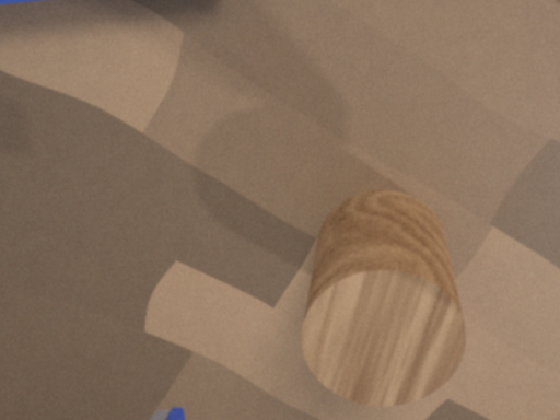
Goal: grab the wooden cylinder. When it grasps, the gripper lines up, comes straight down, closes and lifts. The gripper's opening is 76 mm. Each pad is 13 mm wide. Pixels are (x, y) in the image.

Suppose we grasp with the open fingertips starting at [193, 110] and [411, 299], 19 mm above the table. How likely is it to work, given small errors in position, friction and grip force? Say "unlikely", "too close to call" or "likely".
unlikely
